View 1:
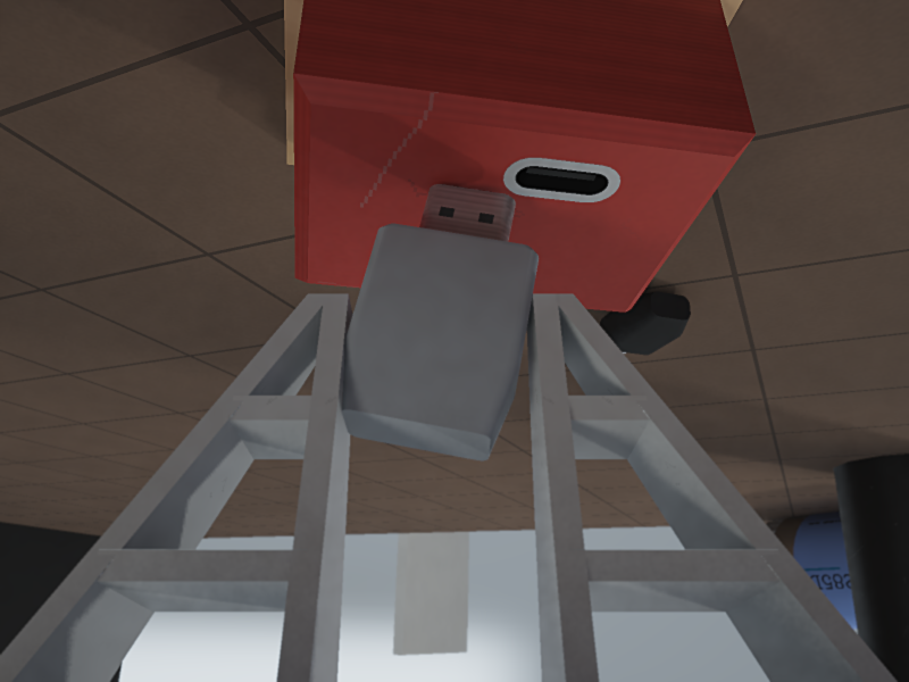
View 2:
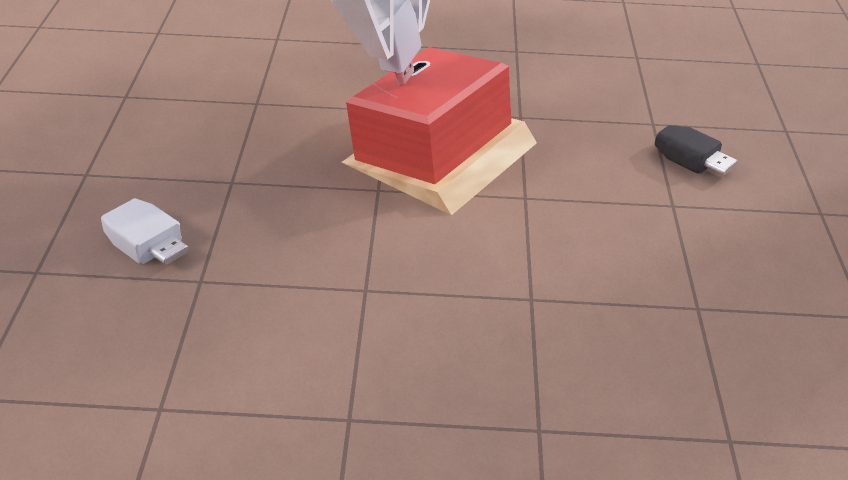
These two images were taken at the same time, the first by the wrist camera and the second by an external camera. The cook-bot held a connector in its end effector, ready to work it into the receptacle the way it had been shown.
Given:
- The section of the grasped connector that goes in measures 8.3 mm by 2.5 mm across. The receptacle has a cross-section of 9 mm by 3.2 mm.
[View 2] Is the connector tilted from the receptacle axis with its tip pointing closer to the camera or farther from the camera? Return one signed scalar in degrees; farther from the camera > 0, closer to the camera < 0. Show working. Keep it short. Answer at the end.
If it were straight, the connector would be seen about 65° from end-on
It's seen about 55° from end-on
Its tail end leans 65 - 55 = 10° closer to the camera, so its tip points farther from the camera
=> 10
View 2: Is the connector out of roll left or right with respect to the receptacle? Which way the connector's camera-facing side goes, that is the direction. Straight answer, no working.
Right
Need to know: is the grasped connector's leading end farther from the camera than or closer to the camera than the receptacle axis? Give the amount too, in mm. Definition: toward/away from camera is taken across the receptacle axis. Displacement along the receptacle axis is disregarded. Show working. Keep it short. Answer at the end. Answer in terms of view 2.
View 2: tip at (406, 77), receptacle at (415, 68)
View 1: tip at (472, 195), receptacle at (561, 180)
Let g be the gap along the axis, d the offset away from view 2's camera, and s the offset to the right in view 2
s ≈ -3.3 mm
In view 2 it looks -2.4 mm out along the axis: 0.91 g + 0.42 d = -2.4
In view 1 it looks -8.4 mm across the axis (right is positive): 0.94 d + 0.33 s = -8.4
Solving: g = 1.0 mm, d = -7.8 mm
=> 7.8 mm closer
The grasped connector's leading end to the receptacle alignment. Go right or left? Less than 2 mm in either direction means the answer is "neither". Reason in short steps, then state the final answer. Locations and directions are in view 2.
Tip at (406, 77), receptacle at (415, 68)
Gap along the axis ≈ 0.9 mm
Pushed straight in, it lands at (406, 80)
Its miss has a component of 10.9 px left
Scale that way ≈ 3.33 px/mm
Offset = 10.9 / 3.33 = 3.3 mm
=> Right
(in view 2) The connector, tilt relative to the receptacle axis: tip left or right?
Right
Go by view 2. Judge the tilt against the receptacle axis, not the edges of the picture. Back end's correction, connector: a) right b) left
a
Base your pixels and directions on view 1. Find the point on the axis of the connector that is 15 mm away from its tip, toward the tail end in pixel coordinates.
(440, 332)
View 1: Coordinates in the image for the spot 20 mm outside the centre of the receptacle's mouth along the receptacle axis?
(579, 370)
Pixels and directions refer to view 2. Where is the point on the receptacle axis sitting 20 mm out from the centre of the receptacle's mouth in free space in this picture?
(409, 5)
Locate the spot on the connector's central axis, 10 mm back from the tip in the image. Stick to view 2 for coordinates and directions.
(400, 50)
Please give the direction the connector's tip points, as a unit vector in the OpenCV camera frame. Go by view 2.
[0.16, 0.69, 0.70]
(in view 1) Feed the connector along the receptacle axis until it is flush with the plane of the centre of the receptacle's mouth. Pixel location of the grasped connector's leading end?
(472, 188)
